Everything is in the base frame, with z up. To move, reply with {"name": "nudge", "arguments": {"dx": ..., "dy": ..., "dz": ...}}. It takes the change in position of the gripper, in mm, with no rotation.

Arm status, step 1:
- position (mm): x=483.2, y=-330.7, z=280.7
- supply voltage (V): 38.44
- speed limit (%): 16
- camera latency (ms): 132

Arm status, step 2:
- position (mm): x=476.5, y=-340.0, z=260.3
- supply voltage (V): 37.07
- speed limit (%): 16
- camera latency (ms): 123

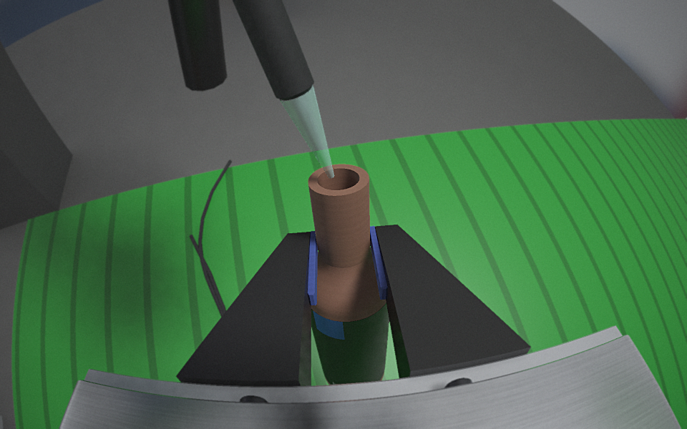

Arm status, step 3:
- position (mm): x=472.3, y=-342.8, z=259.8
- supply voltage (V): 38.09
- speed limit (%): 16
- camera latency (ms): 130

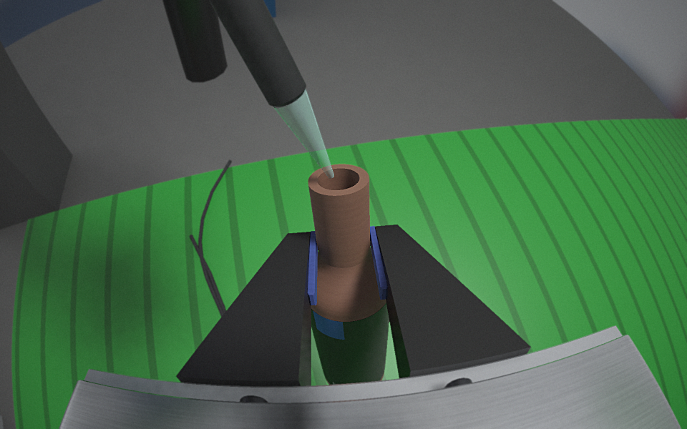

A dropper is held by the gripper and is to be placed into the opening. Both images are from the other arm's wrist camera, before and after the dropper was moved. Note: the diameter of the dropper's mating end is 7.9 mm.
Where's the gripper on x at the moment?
472.3 mm
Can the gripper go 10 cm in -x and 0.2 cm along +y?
{"name": "nudge", "arguments": {"dx": -100.0, "dy": 2.0, "dz": 0.0}}
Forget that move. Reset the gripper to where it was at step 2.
{"name": "nudge", "arguments": {"dx": 4.2, "dy": 2.8, "dz": 0.5}}
